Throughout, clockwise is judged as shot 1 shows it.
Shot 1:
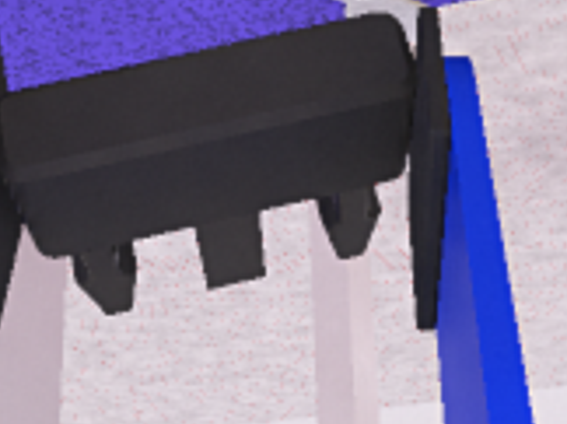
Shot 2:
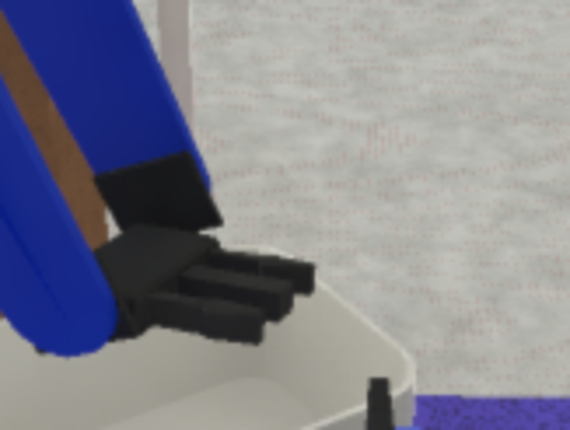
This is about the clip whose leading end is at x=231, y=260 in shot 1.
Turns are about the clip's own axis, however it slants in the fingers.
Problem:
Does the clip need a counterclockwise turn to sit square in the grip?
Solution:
no
